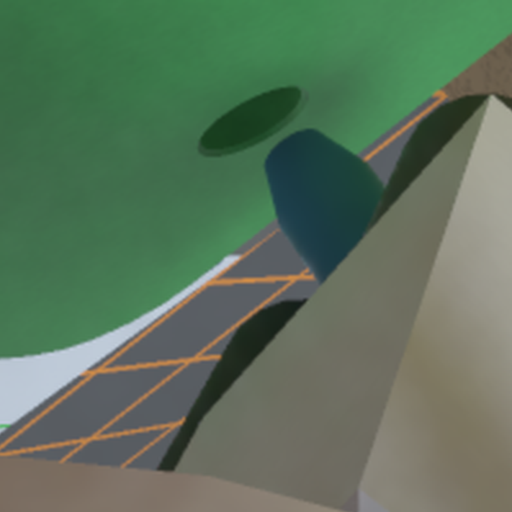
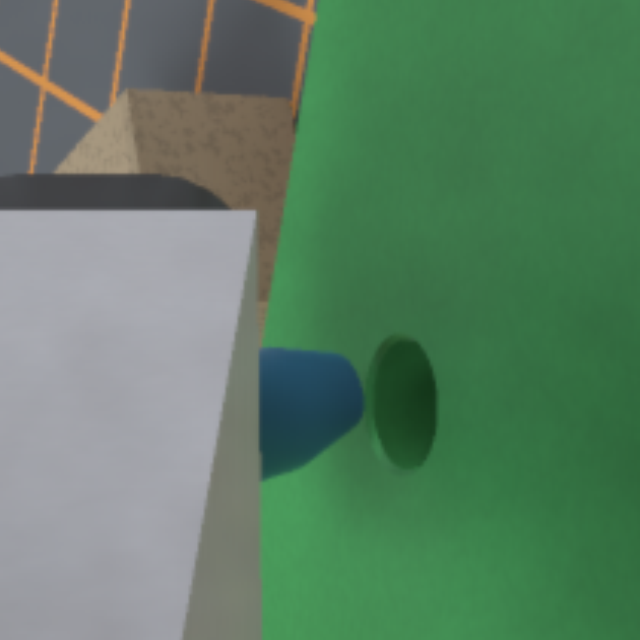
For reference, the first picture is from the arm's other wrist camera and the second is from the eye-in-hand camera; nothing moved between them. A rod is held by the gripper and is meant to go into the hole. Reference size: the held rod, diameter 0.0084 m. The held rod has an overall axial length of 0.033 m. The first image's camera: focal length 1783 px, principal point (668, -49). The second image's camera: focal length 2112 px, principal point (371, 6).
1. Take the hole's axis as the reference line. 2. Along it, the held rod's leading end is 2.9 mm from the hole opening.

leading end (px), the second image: (340, 390)

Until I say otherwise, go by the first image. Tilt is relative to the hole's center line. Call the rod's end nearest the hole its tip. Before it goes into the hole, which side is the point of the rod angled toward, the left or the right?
It's angled toward the left.
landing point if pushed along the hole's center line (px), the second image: (377, 390)
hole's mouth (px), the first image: (253, 122)

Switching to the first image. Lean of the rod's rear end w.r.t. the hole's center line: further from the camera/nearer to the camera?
nearer

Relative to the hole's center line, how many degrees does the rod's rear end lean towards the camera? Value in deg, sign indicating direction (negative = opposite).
+12
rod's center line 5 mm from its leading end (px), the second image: (280, 408)
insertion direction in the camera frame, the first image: [-0.53, -0.79, 0.32]
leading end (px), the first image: (293, 152)

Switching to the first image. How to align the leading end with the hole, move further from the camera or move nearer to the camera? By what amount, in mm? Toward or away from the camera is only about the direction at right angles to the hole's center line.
2.7 mm nearer

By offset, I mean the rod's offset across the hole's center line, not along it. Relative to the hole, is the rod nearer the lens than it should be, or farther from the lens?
Farther
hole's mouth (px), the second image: (400, 404)
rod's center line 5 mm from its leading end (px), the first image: (325, 197)
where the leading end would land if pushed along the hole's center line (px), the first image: (277, 123)
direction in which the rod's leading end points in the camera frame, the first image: [-0.60, -0.64, 0.48]
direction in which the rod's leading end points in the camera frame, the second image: [0.80, -0.13, 0.59]
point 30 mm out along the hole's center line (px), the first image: (438, 455)

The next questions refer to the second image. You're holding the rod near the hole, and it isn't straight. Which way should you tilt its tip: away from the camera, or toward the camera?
toward

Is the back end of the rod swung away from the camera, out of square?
No
